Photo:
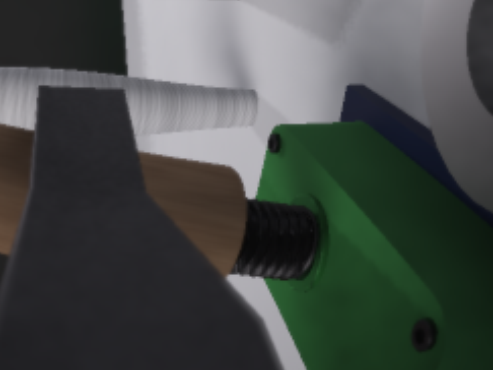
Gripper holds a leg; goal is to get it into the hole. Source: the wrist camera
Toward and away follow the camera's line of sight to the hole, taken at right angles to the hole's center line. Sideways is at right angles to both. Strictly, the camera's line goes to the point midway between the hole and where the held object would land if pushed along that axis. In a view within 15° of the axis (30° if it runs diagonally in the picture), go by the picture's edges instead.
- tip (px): (297, 243)
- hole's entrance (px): (299, 243)
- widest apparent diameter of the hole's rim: 76 px
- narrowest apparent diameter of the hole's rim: 33 px
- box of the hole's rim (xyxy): [283, 205, 317, 281]
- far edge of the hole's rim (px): (283, 244)
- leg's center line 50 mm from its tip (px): (74, 205)
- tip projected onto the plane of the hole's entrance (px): (306, 242)
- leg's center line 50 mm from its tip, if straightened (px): (60, 248)
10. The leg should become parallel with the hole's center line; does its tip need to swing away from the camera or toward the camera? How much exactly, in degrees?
toward, 10°
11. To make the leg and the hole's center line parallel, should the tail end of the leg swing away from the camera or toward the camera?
away
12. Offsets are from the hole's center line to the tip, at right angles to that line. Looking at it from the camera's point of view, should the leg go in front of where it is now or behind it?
behind
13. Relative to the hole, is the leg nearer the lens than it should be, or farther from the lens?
Nearer
